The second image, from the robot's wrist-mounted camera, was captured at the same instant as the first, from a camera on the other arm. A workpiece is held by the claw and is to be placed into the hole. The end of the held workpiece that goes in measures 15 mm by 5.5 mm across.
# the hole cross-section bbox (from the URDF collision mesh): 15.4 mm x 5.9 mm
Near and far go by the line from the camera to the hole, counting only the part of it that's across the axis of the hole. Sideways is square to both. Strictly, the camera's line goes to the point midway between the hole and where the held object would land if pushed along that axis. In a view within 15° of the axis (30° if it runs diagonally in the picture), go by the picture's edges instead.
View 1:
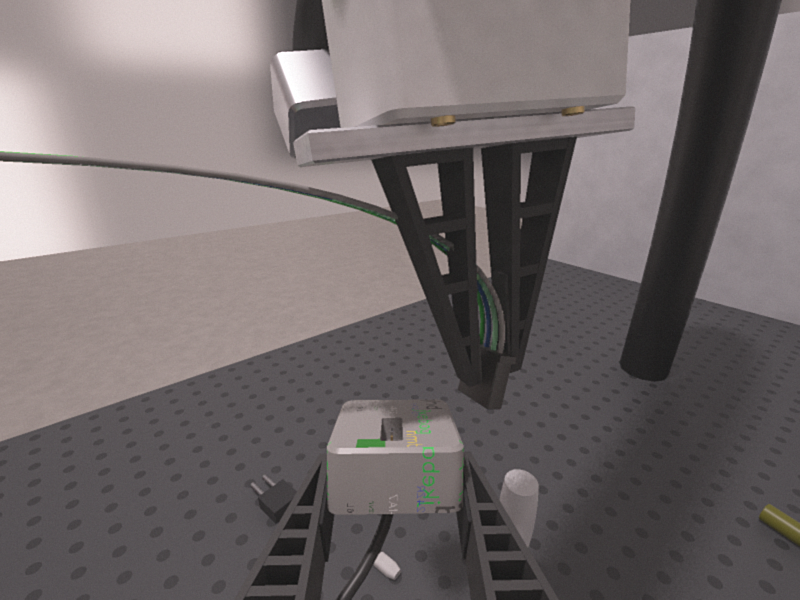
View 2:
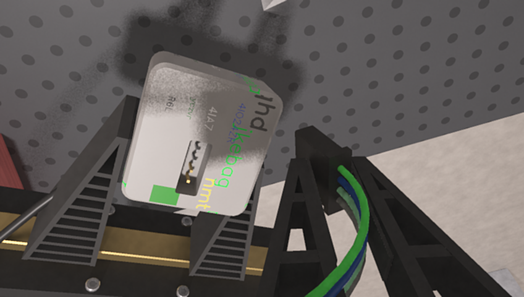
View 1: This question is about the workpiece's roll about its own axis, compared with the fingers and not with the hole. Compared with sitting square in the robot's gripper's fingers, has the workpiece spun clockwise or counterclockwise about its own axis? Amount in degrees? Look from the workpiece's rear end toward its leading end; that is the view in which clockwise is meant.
counterclockwise, 5°
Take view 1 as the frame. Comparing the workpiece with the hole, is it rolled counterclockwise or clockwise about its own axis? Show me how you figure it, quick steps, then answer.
Across its leading end, its midline runs from (471, 399) to (485, 399)
Matched to the hole, that would run from (469, 397) to (487, 401)
So it's rolled about 27° counterclockwise
Answer: counterclockwise
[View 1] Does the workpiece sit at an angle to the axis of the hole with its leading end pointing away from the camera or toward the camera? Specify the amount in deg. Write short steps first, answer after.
If it were straight, the workpiece would be seen about 72° from end-on
It's seen about 73° from end-on
Its rear end leans 73 - 72 = 1° away from the camera, so its leading end points toward the camera
Answer: toward, 1°
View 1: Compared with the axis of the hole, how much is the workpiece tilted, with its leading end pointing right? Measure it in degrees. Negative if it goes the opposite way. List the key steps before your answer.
Leading end at (478, 399)
10 mm back along its center line: (485, 367)
If it were straight, that would be at (478, 366)
The difference has a component of 6.9 px right
At about 3.39 px/mm, that's 6.9 / 3.39 = 2.0 mm
Its rear end leans asin(2.0 / 10) = 12° that way, so its leading end points left
Answer: -12
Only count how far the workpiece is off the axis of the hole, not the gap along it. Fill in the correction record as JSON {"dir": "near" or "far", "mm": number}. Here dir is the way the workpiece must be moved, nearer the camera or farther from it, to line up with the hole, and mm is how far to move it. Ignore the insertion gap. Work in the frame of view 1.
{"dir": "near", "mm": 15.2}
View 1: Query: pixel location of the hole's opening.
(391, 428)
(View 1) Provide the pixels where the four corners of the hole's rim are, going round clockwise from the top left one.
(381, 417), (402, 417), (403, 440), (379, 440)
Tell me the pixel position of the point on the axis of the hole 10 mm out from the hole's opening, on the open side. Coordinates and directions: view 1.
(391, 391)
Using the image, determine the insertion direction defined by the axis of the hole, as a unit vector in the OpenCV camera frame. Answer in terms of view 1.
[0.00, 1.00, 0.07]
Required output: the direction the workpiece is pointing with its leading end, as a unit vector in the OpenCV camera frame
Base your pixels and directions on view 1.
[-0.20, 0.98, 0.08]
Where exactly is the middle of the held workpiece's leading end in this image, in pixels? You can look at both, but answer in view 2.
(304, 152)
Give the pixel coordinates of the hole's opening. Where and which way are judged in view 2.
(193, 169)
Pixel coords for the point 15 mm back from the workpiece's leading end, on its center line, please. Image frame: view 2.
(337, 182)
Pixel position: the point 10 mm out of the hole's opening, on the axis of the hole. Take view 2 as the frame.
(197, 188)
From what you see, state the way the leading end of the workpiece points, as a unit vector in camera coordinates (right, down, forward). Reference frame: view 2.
[-0.42, -0.45, 0.79]
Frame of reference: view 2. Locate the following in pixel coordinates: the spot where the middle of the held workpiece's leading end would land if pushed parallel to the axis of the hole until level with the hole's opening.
(299, 147)
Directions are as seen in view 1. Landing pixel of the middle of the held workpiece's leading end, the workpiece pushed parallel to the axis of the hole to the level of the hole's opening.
(478, 410)
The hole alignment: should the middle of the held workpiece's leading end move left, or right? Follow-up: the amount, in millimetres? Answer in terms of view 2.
left, 27.3 mm
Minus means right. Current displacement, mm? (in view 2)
-27.3 mm
